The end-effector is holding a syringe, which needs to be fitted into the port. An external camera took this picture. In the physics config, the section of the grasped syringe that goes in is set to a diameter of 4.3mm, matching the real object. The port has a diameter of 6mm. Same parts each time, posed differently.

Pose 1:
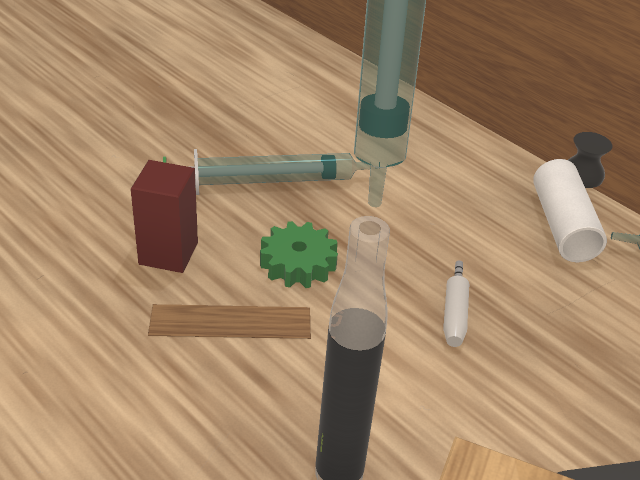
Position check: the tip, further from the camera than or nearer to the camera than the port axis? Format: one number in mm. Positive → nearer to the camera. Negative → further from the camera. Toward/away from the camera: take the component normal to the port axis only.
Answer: 3

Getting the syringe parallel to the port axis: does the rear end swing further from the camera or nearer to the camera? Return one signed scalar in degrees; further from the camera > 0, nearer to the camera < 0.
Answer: -5.3
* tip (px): (374, 203)
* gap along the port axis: 11 mm

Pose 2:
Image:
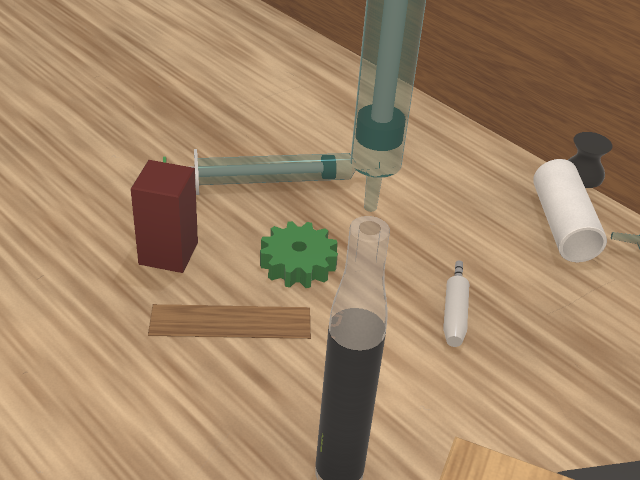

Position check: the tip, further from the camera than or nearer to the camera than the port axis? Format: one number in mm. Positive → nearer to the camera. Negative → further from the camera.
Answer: 0

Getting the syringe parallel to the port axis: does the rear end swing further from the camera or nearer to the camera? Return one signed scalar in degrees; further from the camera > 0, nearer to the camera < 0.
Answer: 0.0
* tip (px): (370, 207)
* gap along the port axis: 7 mm

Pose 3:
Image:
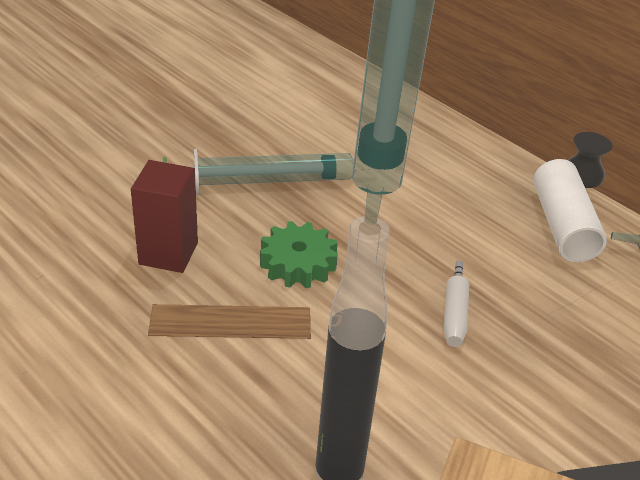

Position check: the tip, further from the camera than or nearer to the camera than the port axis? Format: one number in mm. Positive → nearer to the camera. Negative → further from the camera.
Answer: -1

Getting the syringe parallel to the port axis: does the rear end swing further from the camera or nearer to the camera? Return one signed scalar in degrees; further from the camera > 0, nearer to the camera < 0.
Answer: 2.5
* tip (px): (370, 220)
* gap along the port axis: 1 mm

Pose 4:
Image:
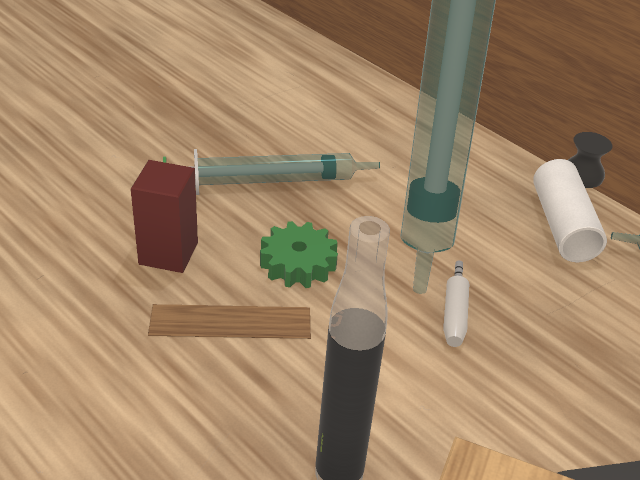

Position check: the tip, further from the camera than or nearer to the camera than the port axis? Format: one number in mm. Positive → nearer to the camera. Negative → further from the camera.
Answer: 22

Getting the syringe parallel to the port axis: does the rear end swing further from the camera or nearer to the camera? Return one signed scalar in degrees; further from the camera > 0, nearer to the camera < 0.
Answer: -11.0
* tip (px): (419, 290)
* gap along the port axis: 0 mm

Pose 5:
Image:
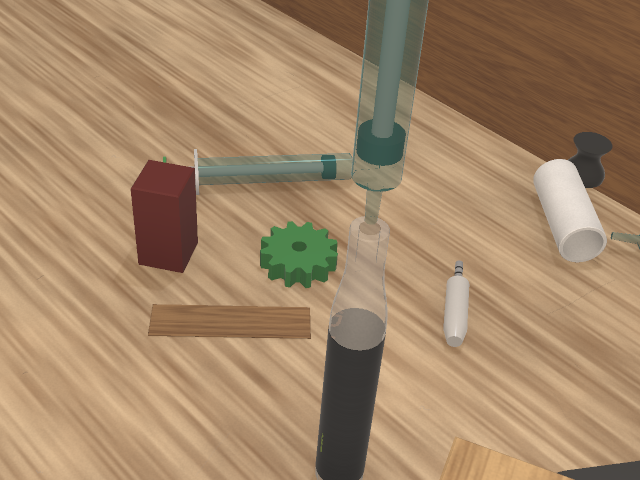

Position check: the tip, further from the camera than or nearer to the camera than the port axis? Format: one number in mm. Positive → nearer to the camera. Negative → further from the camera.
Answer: 0

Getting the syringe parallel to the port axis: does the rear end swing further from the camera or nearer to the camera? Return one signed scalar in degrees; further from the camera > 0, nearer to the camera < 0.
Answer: 0.0
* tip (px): (370, 220)
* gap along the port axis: 3 mm

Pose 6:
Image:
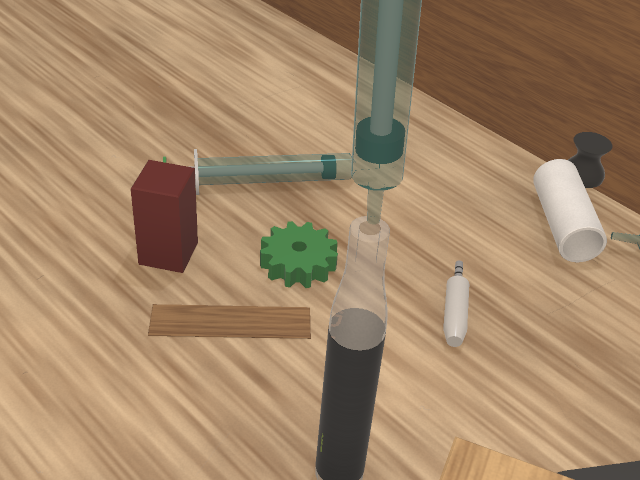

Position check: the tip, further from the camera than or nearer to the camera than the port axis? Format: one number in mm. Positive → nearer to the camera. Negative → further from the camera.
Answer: 4

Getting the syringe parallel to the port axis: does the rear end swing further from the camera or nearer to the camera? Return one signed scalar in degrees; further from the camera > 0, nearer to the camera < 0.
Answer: 0.4
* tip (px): (373, 220)
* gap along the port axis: 6 mm
